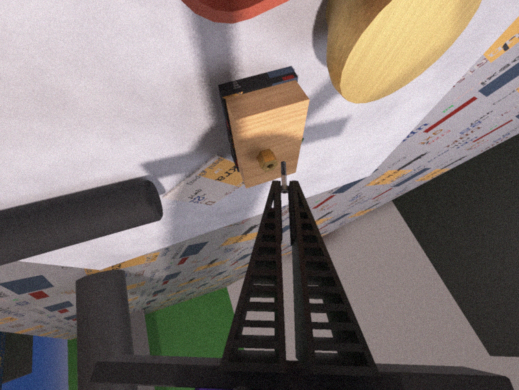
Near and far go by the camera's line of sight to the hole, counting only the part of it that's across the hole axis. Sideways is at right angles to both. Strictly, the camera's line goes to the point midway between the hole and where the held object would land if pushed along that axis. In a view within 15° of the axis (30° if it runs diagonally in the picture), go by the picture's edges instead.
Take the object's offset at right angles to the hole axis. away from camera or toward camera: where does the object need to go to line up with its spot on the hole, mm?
away from camera, 2.4 mm
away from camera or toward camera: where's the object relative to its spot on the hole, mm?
toward camera, 2.4 mm
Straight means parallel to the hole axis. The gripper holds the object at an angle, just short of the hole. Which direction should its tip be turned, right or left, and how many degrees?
Left, 19.7 degrees
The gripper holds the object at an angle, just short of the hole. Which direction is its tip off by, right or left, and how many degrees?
Right, 19.7 degrees
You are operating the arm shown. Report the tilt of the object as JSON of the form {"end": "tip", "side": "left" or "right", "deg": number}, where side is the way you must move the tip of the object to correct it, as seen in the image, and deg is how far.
{"end": "tip", "side": "left", "deg": 19.7}
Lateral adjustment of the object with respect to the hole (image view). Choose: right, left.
Left
